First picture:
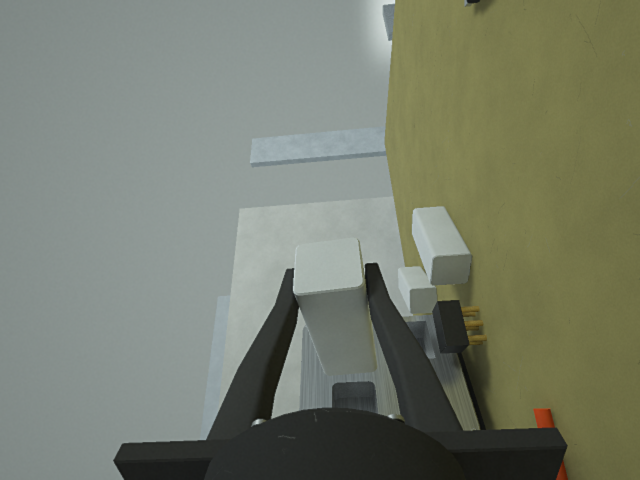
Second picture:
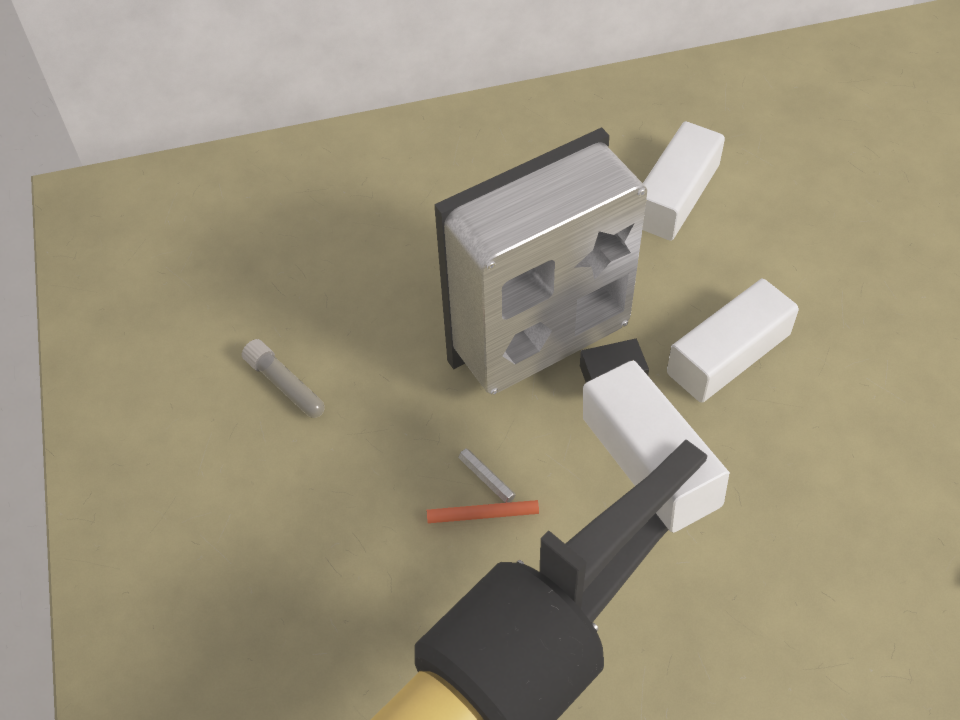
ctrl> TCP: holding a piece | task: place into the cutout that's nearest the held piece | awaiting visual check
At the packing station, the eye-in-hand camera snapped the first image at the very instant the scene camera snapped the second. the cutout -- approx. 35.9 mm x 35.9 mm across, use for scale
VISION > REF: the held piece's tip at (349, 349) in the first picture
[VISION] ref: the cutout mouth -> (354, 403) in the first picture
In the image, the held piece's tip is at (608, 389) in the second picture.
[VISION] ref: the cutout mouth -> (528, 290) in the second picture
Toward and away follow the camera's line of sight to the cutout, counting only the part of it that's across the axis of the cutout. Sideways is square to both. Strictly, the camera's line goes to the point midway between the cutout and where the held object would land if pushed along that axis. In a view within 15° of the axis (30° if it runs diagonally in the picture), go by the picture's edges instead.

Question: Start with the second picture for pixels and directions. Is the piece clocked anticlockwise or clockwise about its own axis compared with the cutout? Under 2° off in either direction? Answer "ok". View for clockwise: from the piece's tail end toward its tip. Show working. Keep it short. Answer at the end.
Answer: Across its tip, its midline runs from (583, 402) to (633, 377)
Matched to the cutout, that would run from (583, 402) to (633, 377)
So it's rolled about 0°
So: ok
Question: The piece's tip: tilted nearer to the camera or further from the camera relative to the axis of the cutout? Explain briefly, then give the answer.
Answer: If it were straight, the piece would be seen about 65° from end-on
It's seen about 60° from end-on
Its tail end leans 65 - 60 = 5° nearer to the camera, so its tip points further from the camera
So: Further
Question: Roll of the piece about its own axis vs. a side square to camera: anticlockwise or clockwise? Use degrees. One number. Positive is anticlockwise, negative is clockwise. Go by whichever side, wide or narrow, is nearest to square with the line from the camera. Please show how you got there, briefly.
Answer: Across its tip, its midline runs from (583, 402) to (633, 377)
Square to the camera, that would run from (585, 408) to (631, 371)
So it's rolled about 23° clockwise
So: -23
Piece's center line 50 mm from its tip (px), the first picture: (337, 304)
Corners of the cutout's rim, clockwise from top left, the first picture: (331, 382), (374, 380), (379, 426), (332, 428)
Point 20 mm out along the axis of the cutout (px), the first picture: (353, 392)
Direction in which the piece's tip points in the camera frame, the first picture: [0.18, 0.70, 0.69]
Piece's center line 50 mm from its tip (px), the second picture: (661, 455)
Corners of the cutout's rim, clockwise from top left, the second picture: (501, 283), (555, 257), (553, 296), (502, 322)
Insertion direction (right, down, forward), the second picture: [-0.52, -0.69, 0.50]
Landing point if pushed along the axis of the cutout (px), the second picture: (527, 289)
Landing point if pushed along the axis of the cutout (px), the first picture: (353, 404)
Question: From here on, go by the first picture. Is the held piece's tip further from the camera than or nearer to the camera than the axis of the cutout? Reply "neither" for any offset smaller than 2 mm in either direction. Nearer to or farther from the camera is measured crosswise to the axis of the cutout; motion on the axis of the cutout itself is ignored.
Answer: neither
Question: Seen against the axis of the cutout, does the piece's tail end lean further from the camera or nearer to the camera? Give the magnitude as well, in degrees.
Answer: Nearer, 2°
